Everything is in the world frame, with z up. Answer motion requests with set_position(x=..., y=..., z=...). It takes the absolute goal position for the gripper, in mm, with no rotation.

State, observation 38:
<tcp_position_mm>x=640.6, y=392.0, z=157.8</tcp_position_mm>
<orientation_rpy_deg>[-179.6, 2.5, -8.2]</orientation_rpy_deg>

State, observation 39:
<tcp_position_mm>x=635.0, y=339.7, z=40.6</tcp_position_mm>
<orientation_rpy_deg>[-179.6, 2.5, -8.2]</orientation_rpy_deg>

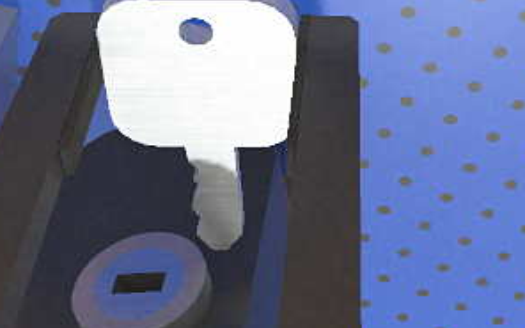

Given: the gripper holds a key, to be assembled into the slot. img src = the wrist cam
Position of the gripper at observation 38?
x=640.6, y=392.0, z=157.8
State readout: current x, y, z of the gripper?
x=635.0, y=339.7, z=40.6
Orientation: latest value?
[-179.6, 2.5, -8.2]
